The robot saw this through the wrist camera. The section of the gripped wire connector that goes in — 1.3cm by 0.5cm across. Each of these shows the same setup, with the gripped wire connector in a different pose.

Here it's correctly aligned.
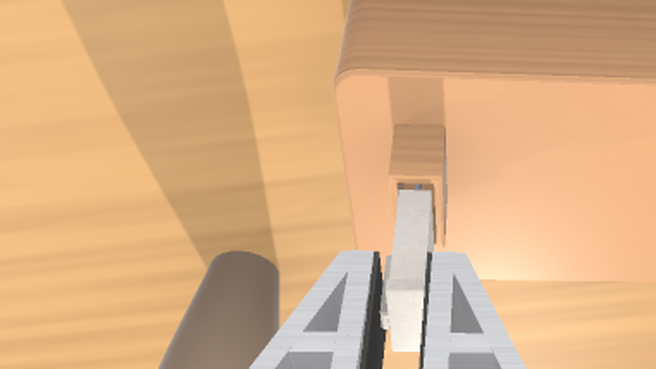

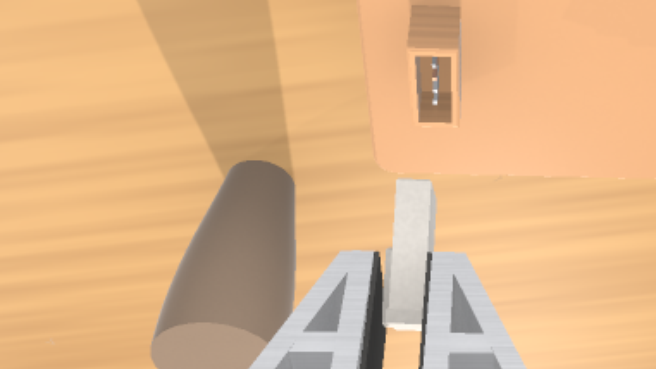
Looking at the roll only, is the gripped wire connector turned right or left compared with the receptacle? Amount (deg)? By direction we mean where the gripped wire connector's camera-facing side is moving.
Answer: 0°

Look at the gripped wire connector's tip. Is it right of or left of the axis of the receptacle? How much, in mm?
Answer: left, 1.3 mm

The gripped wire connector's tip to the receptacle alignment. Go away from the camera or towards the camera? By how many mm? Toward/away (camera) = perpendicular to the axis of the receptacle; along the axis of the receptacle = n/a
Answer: towards, 1.3 mm

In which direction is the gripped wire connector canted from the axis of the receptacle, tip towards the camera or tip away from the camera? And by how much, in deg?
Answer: towards, 34°

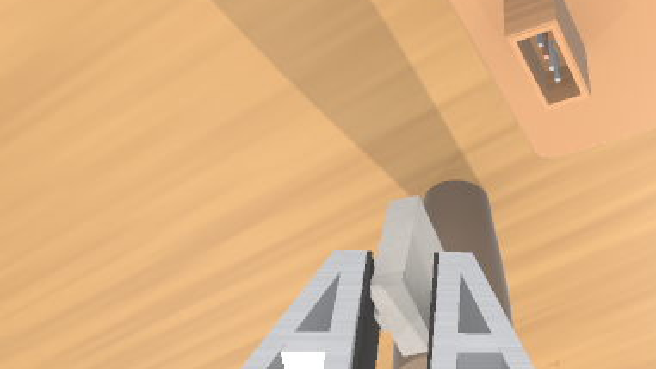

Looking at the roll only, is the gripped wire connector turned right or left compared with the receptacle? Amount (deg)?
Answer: right, 6°

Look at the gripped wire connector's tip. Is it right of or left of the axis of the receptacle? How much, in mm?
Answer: left, 21.1 mm

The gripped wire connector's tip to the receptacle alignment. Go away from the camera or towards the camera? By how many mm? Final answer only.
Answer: towards, 20.4 mm

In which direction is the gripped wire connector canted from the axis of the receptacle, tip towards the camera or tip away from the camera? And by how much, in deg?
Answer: away, 11°

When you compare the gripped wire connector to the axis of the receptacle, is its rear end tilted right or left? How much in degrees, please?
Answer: left, 3°

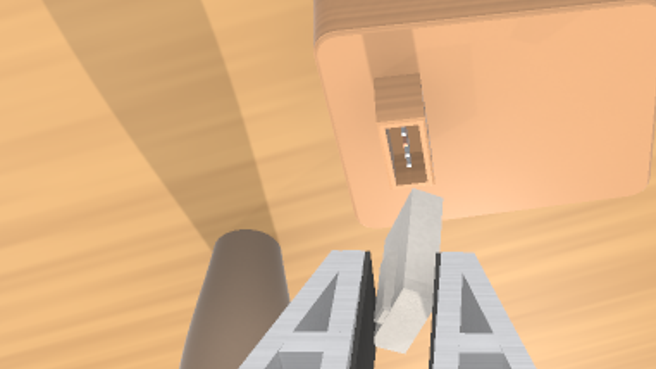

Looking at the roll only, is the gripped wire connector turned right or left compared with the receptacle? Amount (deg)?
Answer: right, 28°

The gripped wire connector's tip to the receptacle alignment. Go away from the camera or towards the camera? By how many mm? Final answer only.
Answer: away, 4.5 mm

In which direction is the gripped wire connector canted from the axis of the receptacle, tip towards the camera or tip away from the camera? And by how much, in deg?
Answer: away, 1°

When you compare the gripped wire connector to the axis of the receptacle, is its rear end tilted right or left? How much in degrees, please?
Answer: left, 8°

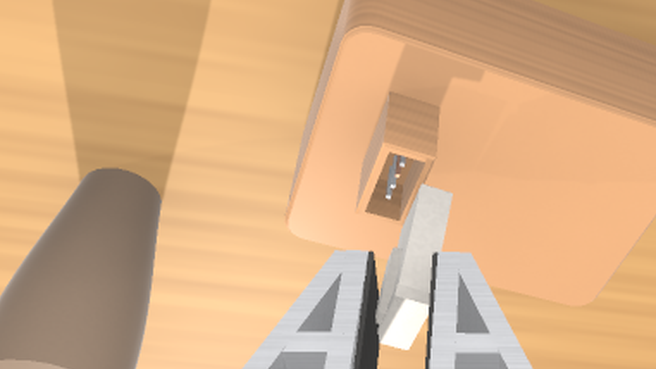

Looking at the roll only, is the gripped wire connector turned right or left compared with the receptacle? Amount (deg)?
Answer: left, 2°

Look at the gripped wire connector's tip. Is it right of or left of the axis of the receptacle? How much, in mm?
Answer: right, 5.3 mm

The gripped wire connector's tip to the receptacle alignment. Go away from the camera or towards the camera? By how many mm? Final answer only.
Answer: towards, 3.0 mm

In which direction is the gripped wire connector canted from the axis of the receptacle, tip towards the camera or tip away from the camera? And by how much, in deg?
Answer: towards, 8°

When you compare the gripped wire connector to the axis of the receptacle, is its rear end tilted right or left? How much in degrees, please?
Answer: left, 6°

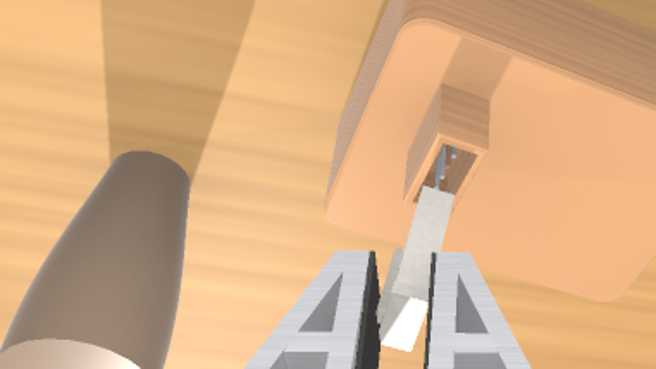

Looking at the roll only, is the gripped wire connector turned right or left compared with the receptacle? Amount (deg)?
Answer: left, 9°

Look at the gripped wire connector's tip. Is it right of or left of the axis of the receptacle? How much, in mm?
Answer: left, 1.8 mm

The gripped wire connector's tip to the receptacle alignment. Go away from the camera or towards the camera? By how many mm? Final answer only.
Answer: towards, 4.7 mm

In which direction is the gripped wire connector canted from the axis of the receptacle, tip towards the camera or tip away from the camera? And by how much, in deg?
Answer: towards, 5°

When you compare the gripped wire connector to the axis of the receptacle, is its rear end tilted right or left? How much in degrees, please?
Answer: left, 8°
